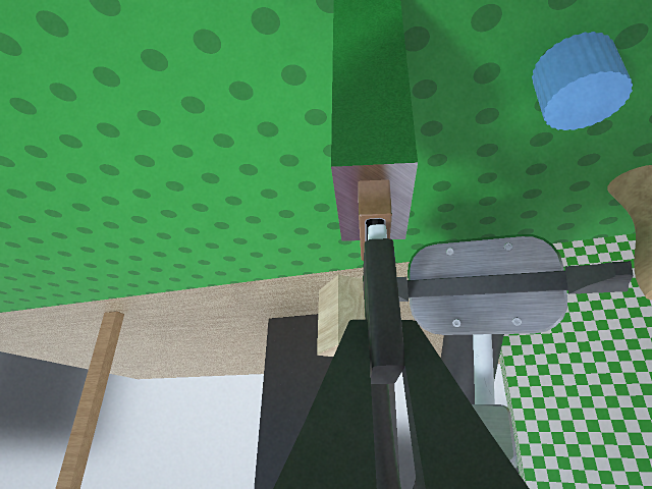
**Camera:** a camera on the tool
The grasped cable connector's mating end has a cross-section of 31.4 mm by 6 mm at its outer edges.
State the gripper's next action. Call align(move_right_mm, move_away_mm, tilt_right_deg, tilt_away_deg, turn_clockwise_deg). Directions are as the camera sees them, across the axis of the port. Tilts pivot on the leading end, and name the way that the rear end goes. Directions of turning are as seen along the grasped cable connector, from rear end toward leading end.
align(-0.1, 0.1, -2, 0, -2)
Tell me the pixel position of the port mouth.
(374, 240)
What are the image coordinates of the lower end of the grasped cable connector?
(375, 245)
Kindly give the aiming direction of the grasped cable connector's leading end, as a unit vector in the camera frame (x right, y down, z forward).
[-0.01, -0.89, 0.46]
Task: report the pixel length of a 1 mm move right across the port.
2.7
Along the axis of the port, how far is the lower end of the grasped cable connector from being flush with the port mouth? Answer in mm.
2.1 mm
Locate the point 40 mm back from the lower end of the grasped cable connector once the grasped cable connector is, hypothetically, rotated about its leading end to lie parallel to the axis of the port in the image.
(379, 355)
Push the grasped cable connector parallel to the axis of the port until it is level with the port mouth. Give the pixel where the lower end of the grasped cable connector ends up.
(375, 240)
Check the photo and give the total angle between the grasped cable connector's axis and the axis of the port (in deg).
2°
